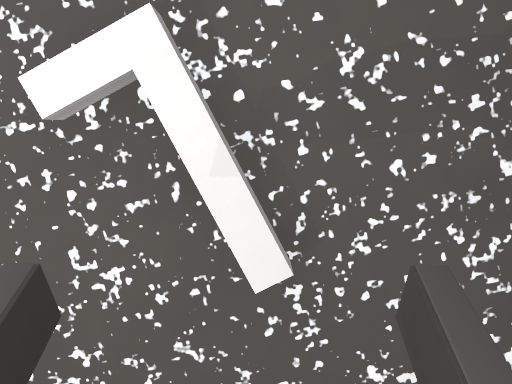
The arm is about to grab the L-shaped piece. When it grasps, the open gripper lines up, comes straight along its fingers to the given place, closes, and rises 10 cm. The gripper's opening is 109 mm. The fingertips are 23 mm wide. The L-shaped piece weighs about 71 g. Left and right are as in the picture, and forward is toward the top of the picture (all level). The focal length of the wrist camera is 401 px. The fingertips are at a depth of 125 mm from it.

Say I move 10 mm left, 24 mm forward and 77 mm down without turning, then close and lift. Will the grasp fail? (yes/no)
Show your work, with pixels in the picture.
Open fingertips: [107, 182] and [329, 183]
Their height above the table: 11 mm
Way in: clear.
The fingers overlap it by 15 mm from their tips.
Width at the pads: 35 mm
Once gripped, the pads press on it head-on.
Weight: about 71 g
Center of mass: [177, 135]
The pads can hold that.
Answer: no

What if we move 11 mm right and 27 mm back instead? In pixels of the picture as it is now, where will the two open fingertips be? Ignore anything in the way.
[92, 369] and [432, 371]

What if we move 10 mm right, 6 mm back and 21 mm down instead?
[111, 284] and [409, 285]

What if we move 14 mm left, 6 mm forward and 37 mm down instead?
[63, 238] and [335, 239]

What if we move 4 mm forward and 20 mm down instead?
[78, 258] and [383, 259]

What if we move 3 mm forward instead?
[50, 280] and [402, 282]
